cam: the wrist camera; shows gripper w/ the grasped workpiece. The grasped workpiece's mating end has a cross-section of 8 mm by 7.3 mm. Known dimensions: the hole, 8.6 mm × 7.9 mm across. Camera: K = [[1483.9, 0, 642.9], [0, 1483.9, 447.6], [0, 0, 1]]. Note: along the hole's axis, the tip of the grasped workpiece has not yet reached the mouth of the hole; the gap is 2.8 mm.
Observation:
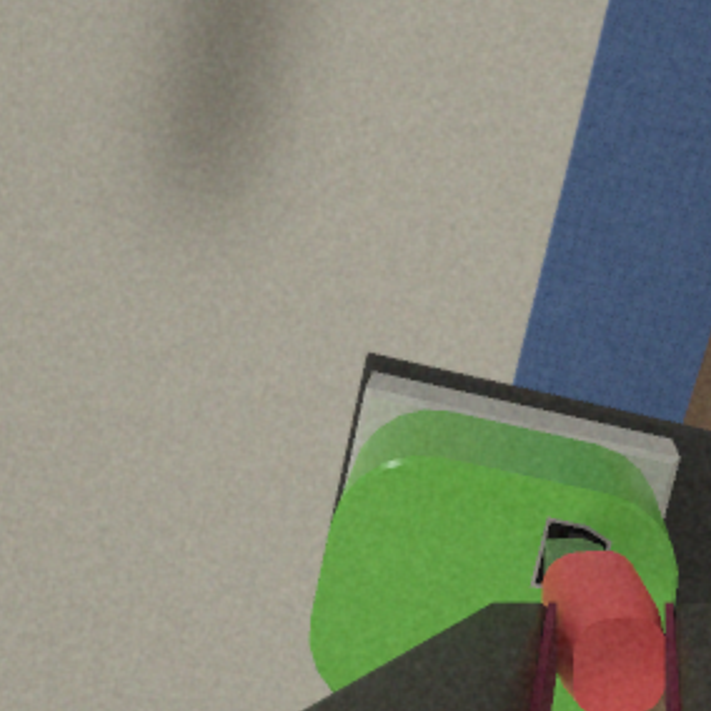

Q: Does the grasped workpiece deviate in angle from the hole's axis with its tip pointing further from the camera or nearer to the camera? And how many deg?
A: Nearer, 2°
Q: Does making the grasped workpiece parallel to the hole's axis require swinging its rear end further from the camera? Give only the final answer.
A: No
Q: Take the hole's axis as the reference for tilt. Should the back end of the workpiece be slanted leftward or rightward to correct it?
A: It should be slanted leftward.
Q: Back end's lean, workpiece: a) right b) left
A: a
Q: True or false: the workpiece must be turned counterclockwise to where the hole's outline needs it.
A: False
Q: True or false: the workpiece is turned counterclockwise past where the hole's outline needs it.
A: True
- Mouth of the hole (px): (572, 558)
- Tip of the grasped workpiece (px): (573, 567)
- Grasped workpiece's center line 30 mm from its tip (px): (618, 663)
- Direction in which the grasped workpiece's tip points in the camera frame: [-0.21, -0.27, 0.94]
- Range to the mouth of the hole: 19.2 cm
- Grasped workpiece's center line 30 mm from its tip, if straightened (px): (584, 657)
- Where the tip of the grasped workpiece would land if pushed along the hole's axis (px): (572, 559)
